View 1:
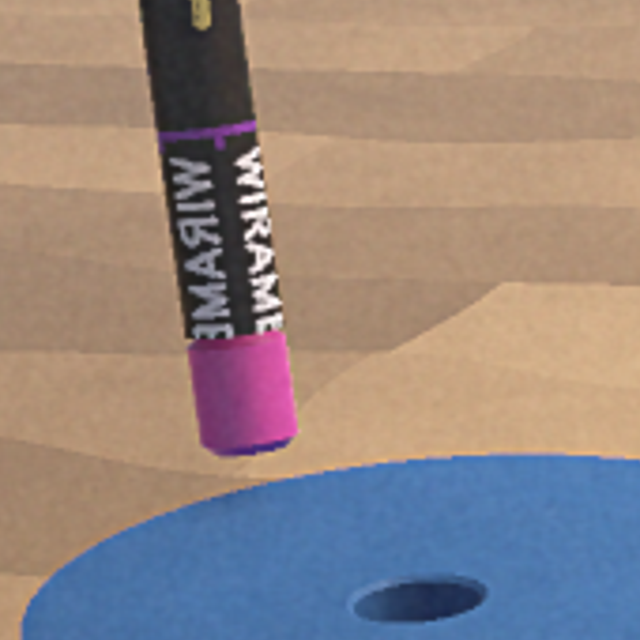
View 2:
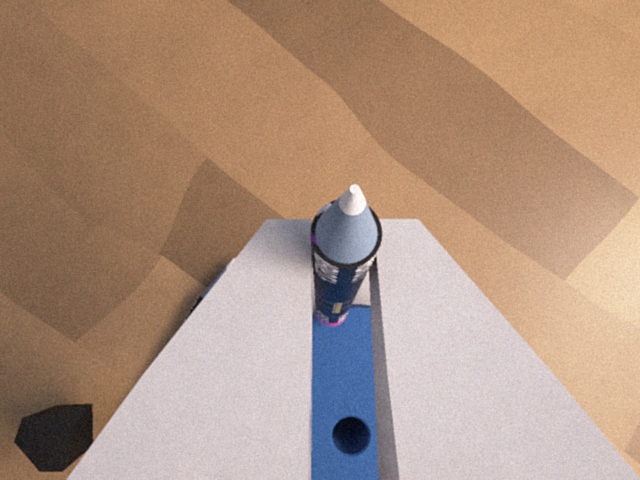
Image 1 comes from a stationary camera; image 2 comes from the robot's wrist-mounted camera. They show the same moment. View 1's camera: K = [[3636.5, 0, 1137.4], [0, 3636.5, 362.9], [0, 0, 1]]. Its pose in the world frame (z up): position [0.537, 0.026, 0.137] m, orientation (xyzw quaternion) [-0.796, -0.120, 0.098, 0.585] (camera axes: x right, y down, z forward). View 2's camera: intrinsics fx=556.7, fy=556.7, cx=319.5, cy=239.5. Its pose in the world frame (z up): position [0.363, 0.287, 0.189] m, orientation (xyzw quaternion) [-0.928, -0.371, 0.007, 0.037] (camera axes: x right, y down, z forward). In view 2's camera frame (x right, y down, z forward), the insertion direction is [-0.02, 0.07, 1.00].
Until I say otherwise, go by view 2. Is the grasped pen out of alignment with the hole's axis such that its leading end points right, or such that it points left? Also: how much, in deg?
right, 0.9°
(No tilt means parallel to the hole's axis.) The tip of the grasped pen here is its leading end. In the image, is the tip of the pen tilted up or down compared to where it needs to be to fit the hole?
down
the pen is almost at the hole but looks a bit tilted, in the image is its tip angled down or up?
its tip is angled down.
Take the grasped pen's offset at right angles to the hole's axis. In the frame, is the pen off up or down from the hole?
up
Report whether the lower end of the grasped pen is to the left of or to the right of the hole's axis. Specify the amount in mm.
left, 5.3 mm
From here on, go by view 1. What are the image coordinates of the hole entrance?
(417, 598)
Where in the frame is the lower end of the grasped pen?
(251, 449)
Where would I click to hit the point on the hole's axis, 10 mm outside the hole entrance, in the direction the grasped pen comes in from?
(407, 478)
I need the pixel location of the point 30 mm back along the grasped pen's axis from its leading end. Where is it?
(202, 103)
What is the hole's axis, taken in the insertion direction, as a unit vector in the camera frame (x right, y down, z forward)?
[0.02, 0.96, 0.30]
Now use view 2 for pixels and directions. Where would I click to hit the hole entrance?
(350, 436)
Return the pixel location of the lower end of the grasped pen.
(331, 311)
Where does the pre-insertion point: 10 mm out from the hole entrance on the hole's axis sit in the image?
(353, 446)
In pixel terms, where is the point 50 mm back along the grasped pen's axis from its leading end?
(336, 282)
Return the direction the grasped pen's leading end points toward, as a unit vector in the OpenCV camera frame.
[0.00, 0.23, 0.97]
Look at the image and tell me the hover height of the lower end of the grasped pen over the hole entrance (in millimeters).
3.3 mm
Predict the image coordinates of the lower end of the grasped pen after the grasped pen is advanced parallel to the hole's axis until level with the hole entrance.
(330, 310)
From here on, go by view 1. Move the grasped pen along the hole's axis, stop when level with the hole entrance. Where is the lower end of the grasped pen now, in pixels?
(254, 484)
